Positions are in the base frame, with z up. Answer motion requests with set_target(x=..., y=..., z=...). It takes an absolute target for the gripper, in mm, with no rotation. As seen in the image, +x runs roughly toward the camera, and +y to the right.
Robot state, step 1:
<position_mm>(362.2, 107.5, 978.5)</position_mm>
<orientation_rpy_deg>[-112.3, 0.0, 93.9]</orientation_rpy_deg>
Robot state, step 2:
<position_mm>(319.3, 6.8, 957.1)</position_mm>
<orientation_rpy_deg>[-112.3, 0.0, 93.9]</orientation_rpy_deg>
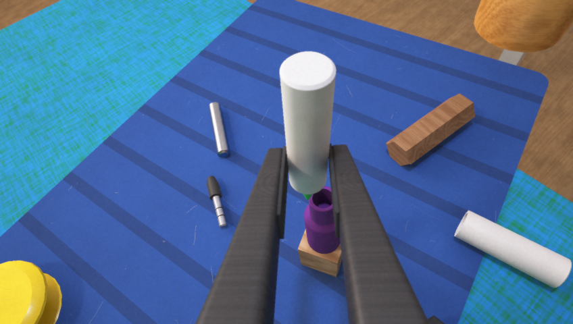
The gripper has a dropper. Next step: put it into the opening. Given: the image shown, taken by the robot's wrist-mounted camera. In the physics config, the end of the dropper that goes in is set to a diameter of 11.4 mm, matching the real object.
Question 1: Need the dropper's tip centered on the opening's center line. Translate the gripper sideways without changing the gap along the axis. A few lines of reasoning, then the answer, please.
Now at (319.3, 6.8, 957.1)
Move by (-8.0, 7.2, 0.0)
x: 319.3 - 8.0 = 311.3
y: 6.8 + 7.2 = 14.0
z: 957.1 + 0.0 = 957.1
So: set_target(x=311.3, y=14.0, z=957.1)

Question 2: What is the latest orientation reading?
[-112.3, 0.0, 93.9]

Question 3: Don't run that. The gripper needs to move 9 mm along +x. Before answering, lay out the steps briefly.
Now at (319.3, 6.8, 957.1)
Move by (9.0, 0.0, 0.0)
x: 319.3 + 9.0 = 328.3
y: 6.8 + 0.0 = 6.8
z: 957.1 + 0.0 = 957.1
So: set_target(x=328.3, y=6.8, z=957.1)

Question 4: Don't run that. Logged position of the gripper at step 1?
(362.2, 107.5, 978.5)
